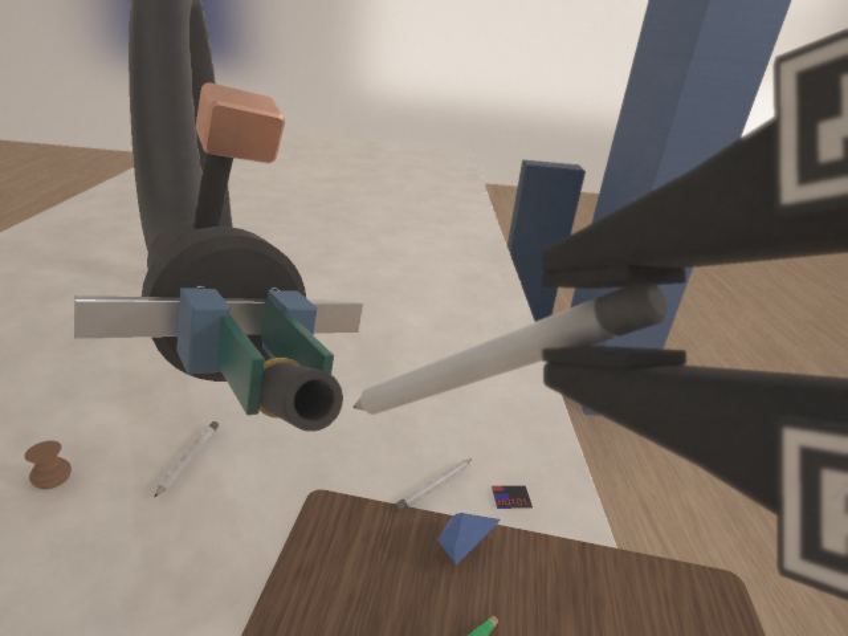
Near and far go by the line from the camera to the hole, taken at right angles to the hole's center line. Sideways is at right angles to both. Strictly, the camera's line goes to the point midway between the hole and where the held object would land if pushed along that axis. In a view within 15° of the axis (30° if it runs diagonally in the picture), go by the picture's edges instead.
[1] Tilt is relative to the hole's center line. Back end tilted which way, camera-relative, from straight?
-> Away from the camera.
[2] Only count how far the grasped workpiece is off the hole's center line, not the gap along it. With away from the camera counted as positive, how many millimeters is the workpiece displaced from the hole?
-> 5 mm
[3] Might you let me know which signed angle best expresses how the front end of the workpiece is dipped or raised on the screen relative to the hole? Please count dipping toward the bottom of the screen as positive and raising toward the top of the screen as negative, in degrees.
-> +20°
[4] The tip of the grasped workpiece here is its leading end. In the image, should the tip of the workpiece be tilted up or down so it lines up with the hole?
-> up
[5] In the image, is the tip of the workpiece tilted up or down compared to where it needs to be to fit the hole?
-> down
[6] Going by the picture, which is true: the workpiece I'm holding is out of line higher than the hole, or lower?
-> higher
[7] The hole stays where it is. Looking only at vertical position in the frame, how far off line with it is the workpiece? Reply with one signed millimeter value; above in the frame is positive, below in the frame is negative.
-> +2 mm
